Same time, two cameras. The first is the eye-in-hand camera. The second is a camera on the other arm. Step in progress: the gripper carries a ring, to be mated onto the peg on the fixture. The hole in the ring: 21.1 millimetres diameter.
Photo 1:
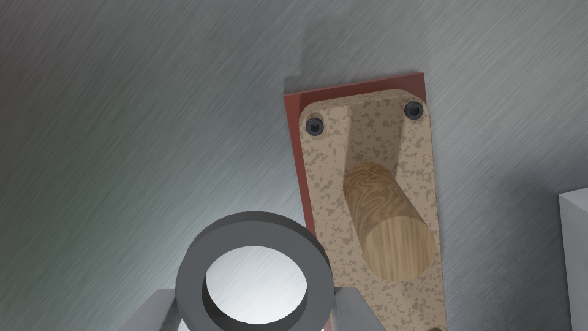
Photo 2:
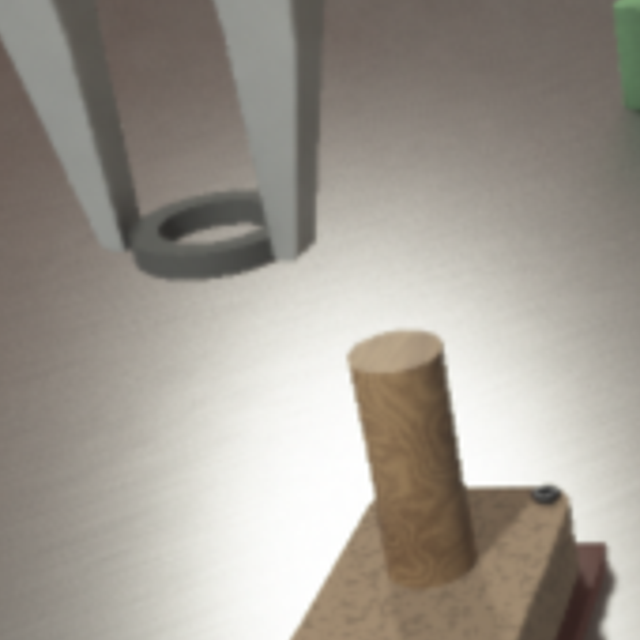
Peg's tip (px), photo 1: [399, 249]
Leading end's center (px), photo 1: [256, 280]
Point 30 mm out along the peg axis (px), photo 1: [436, 323]
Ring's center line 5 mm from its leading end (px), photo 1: [255, 293]
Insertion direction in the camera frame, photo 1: [-0.01, -0.29, 0.96]
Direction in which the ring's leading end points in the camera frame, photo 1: [-0.01, -0.29, 0.96]
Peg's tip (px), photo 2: [395, 350]
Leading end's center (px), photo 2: [221, 246]
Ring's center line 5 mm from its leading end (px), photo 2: [216, 222]
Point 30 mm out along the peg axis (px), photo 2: [369, 203]
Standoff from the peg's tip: 0.018 m
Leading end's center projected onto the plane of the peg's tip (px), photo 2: [240, 333]
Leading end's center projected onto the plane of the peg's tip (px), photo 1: [262, 241]

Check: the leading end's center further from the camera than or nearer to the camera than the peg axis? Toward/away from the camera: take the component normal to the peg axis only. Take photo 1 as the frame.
Nearer

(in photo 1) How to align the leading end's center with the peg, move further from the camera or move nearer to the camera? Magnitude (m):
0.009 m further
